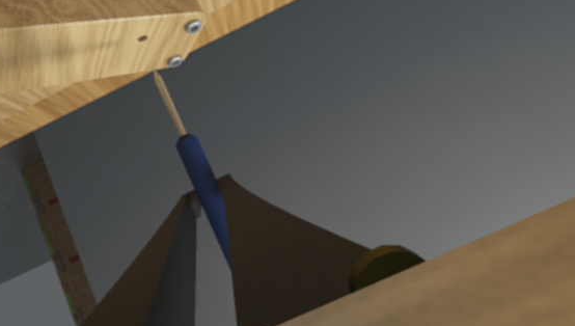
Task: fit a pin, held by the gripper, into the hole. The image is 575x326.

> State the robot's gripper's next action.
Swing the pin's back end 3° towards the camera, pivoting on its tip. Move the pin 0.6 mm right. Then guide it straight in.

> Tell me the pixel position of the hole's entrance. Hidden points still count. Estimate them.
(142, 39)

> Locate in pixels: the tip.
(154, 69)

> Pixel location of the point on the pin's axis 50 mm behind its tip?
(219, 215)

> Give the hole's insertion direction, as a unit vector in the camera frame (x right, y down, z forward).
[-0.40, -0.89, 0.19]

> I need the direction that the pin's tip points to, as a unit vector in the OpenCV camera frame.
[-0.41, -0.90, 0.14]

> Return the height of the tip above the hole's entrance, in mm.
11.2 mm

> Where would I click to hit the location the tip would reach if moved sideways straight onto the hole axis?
(155, 69)

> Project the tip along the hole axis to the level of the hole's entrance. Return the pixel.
(140, 40)

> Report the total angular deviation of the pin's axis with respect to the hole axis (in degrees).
3°
